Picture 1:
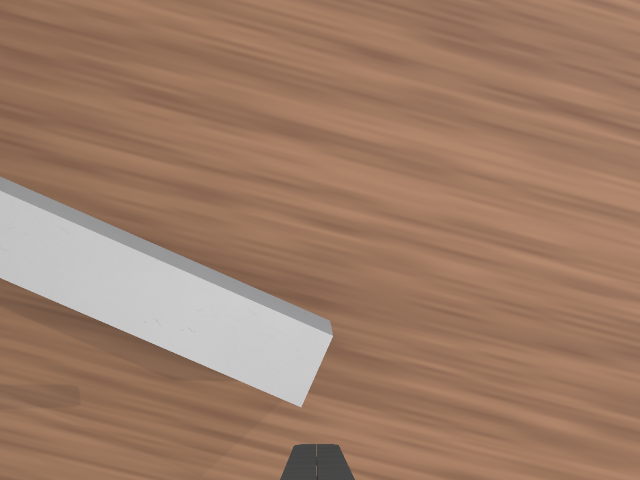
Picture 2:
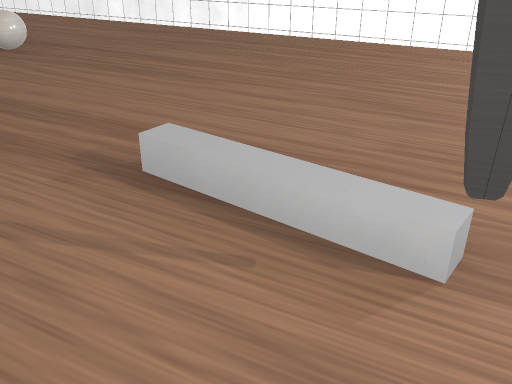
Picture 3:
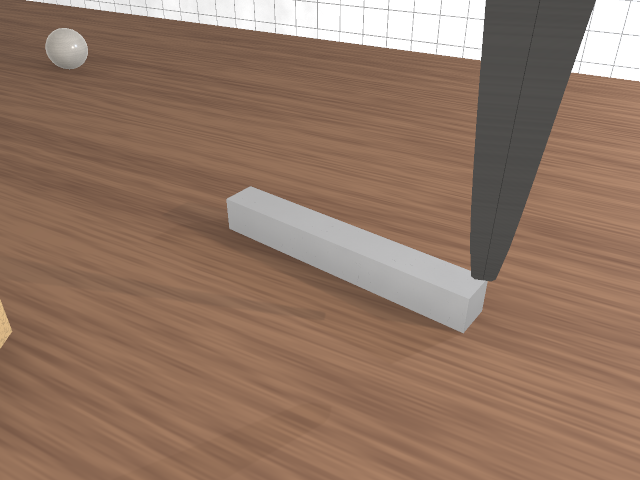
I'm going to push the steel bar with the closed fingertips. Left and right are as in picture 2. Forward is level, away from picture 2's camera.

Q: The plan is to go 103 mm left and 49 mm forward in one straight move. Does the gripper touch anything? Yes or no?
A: No
